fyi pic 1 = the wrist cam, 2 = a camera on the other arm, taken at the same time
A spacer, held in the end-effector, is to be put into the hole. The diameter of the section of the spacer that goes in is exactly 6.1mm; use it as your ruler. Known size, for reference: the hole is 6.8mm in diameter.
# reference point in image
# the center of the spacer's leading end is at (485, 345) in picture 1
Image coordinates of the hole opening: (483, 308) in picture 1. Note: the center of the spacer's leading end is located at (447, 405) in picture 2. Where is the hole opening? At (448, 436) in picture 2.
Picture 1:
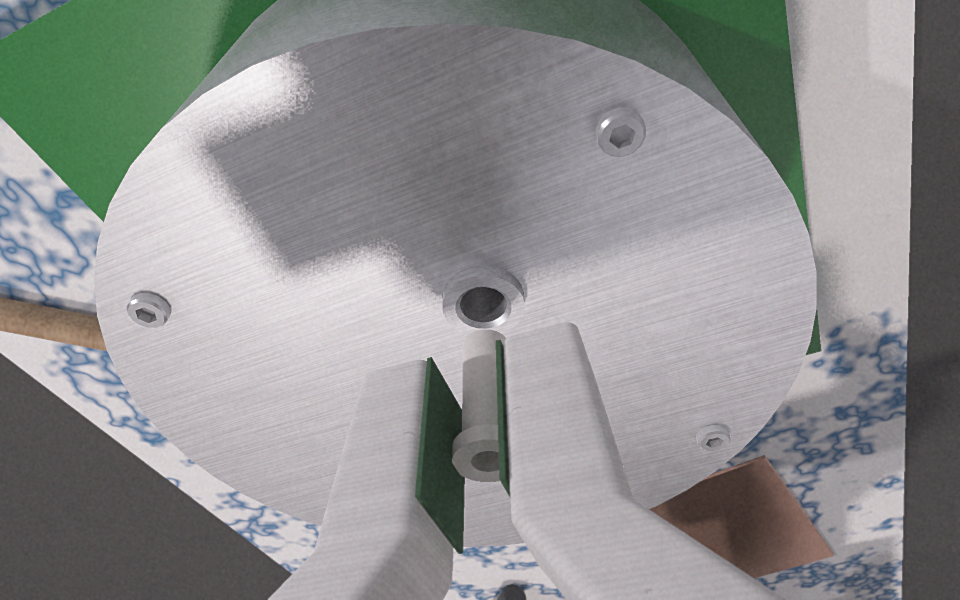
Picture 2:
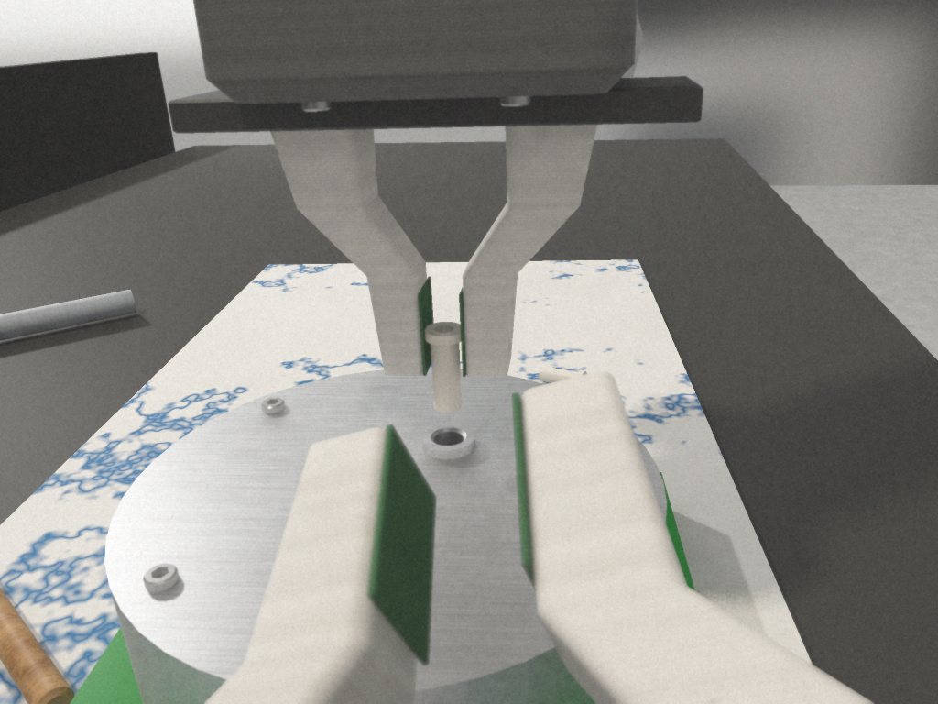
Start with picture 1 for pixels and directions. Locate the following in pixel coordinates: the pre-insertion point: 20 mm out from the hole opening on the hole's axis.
(484, 418)
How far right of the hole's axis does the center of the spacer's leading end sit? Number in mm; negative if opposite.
0.2
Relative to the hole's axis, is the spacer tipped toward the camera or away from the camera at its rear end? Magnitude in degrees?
0°
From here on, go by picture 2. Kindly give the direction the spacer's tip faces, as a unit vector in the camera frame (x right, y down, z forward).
[0.03, 0.91, 0.41]
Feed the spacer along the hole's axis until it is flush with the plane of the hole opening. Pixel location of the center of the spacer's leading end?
(449, 436)
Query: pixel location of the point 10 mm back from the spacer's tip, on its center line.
(445, 364)
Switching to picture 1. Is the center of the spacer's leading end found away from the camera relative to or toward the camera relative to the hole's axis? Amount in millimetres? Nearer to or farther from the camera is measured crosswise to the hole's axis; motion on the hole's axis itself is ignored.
0.1 mm toward
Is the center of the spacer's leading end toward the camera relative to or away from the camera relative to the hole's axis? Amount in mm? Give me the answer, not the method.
0.1 mm toward
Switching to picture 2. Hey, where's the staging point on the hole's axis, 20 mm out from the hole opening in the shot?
(444, 354)
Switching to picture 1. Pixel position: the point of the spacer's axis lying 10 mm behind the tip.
(487, 403)
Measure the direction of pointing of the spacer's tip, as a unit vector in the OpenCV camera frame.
[-0.01, -0.66, 0.75]
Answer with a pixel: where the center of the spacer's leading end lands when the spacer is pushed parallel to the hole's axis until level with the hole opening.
(484, 307)
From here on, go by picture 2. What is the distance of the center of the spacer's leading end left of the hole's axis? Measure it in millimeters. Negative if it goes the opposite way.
-0.2
